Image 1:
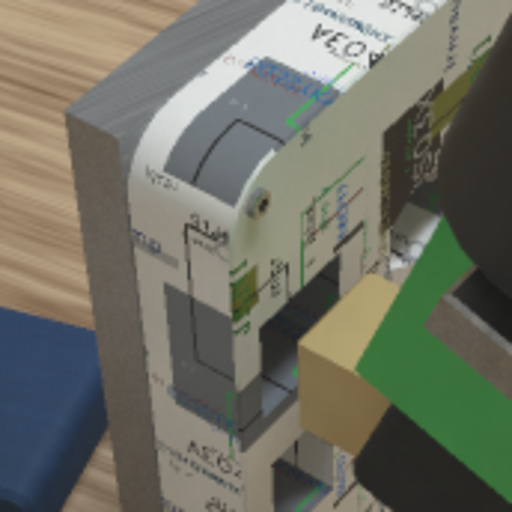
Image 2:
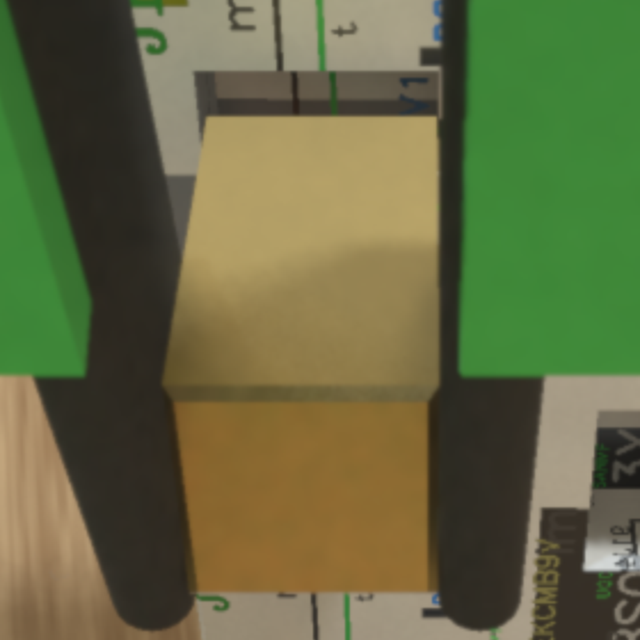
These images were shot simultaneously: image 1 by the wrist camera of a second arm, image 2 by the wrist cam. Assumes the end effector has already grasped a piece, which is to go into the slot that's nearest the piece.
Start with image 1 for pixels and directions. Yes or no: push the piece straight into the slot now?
Yes. It's lined up and straight, so guide it straight in.

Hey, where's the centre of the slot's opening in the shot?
(301, 336)

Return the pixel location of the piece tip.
(330, 347)

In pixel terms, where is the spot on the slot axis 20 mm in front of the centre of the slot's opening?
(413, 396)

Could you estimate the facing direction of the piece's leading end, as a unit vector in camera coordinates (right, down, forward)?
[-0.79, -0.48, 0.39]

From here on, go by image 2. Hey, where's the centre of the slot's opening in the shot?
(321, 183)

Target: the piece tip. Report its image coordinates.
(327, 215)

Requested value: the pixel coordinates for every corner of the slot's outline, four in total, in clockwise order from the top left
(193, 70), (438, 71), (437, 286), (214, 285)

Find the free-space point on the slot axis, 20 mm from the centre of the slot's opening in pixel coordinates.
(308, 324)

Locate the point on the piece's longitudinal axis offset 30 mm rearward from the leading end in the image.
(310, 449)

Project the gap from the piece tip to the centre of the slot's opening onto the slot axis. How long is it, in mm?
5 mm

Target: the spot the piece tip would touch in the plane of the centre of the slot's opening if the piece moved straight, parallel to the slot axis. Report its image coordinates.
(329, 183)

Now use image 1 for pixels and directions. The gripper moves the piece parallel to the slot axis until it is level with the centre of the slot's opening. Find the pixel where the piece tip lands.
(303, 333)
